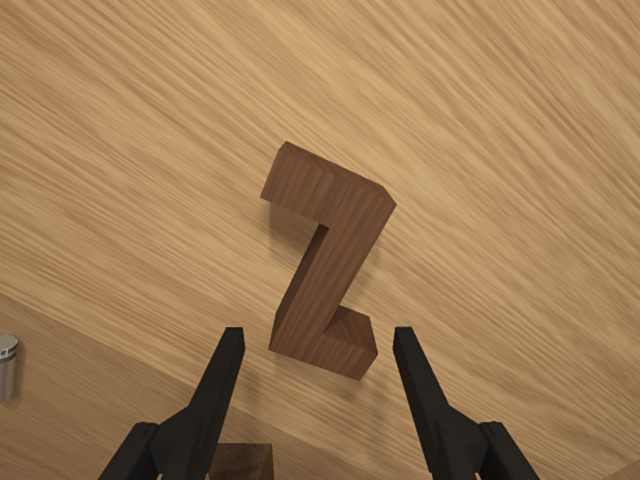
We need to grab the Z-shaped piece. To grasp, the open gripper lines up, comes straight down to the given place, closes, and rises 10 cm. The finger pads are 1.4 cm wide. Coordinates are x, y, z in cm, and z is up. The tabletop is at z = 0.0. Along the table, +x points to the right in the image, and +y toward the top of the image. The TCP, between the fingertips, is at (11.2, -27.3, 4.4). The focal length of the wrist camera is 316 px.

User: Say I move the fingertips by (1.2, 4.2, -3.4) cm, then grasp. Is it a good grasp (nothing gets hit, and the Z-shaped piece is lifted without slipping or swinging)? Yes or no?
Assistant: Yes

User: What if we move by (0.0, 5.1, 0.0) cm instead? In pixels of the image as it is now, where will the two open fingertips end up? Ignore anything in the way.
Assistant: (232, 240) and (405, 240)

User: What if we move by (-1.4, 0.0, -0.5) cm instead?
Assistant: (218, 332) and (363, 332)

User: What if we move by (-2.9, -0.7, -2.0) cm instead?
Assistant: (199, 323) and (330, 323)

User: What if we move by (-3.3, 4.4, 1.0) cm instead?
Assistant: (143, 266) and (325, 266)

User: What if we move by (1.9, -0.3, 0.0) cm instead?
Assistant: (284, 343) and (432, 342)

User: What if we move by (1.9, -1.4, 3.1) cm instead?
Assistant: (279, 418) and (454, 418)

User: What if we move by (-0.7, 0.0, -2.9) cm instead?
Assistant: (242, 303) and (368, 302)
